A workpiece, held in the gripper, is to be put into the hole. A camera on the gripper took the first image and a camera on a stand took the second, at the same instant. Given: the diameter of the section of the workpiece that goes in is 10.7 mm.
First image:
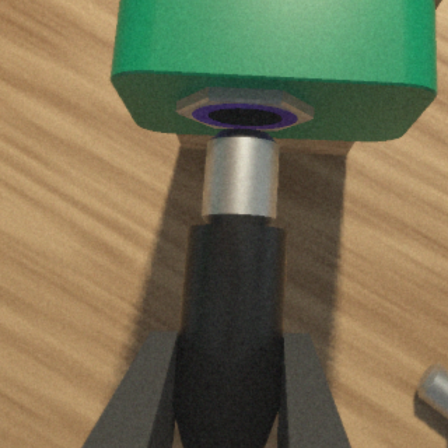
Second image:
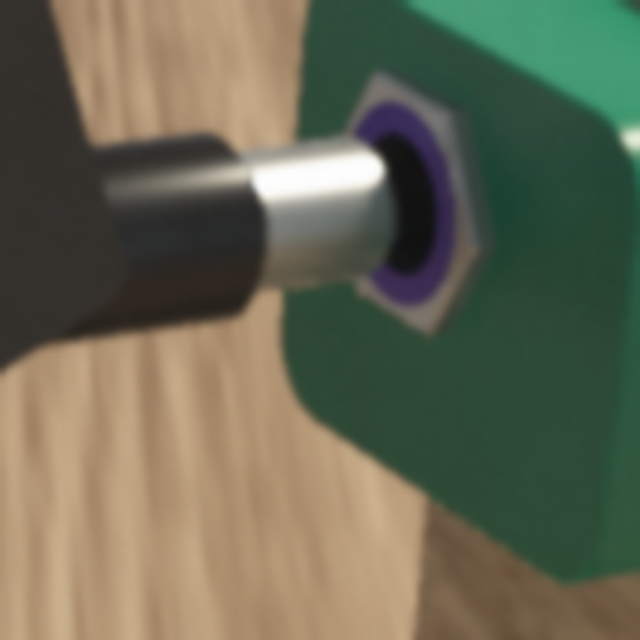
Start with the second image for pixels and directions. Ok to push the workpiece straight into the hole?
Yes. It's lined up and straight, so slide it straight in.
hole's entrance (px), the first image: (245, 117)
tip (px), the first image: (244, 134)
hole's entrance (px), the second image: (399, 204)
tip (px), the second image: (370, 205)
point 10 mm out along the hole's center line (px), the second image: (289, 219)
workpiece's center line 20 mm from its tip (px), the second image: (145, 236)
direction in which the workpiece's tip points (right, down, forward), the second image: [0.83, -0.20, 0.52]
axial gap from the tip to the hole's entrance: 3 mm
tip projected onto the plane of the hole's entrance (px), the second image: (399, 202)
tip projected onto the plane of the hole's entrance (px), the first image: (245, 116)
